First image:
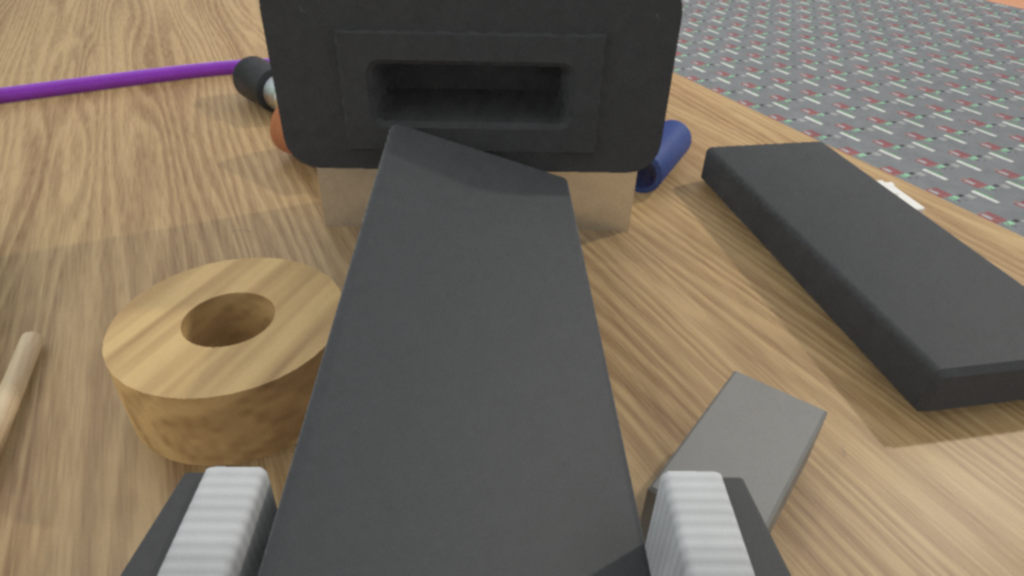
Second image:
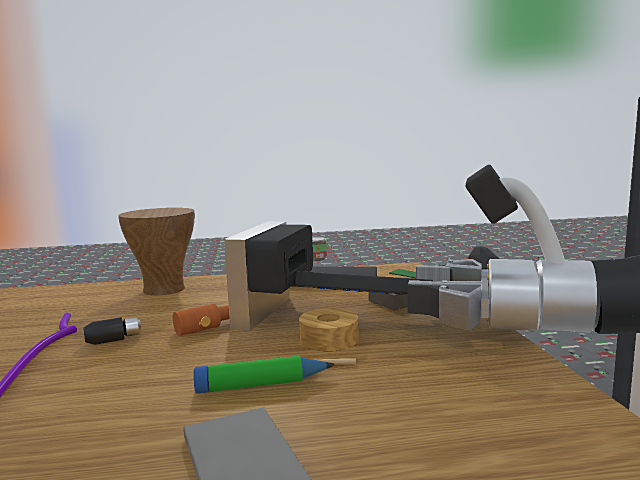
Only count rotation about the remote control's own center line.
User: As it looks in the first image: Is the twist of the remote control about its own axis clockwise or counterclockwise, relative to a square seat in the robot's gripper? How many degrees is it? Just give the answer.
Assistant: clockwise, 18.7°
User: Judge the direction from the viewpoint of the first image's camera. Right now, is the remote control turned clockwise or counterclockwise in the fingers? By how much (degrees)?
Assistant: clockwise, 18.7°
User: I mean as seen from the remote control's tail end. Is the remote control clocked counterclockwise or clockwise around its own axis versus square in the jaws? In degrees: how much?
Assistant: clockwise, 18.7°
